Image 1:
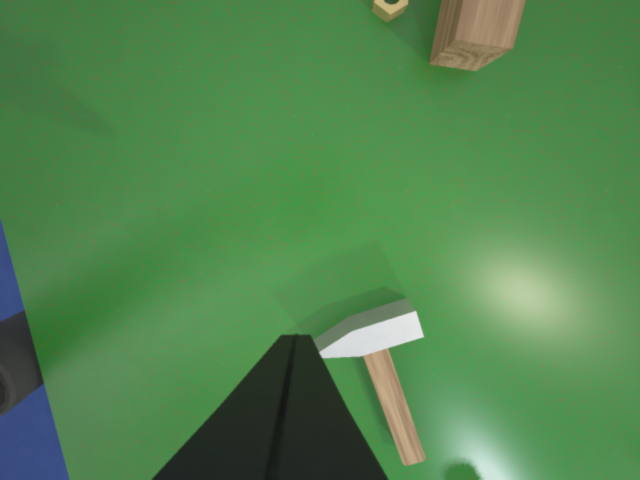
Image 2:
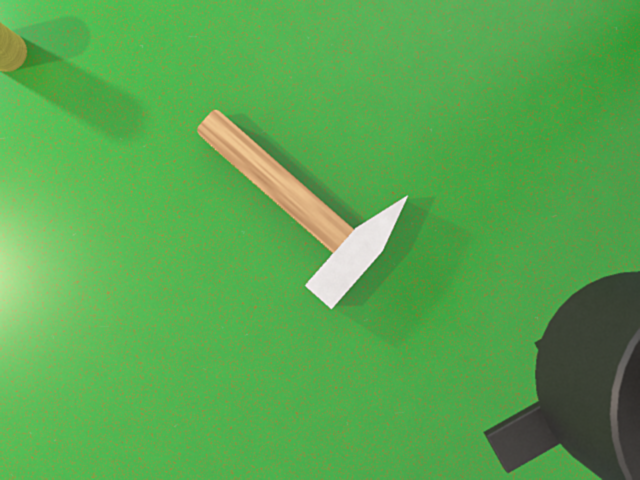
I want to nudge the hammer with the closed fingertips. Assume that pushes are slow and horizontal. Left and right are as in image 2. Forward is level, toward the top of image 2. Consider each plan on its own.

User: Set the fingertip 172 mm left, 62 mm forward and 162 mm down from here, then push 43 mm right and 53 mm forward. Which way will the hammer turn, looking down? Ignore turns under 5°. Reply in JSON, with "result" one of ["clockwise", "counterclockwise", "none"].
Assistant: {"result": "clockwise"}

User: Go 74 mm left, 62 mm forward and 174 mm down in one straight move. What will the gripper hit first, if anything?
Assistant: The hammer

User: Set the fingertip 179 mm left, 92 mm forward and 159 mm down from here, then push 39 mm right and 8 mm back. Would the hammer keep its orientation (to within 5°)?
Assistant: No.

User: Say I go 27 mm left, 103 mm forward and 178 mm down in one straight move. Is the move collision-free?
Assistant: No.

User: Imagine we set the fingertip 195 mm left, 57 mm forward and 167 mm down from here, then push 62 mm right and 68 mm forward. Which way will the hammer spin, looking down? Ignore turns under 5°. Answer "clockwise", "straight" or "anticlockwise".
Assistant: clockwise

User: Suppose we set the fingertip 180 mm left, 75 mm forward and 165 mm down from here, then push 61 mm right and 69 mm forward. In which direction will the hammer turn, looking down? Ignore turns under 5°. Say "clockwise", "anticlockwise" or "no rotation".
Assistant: clockwise
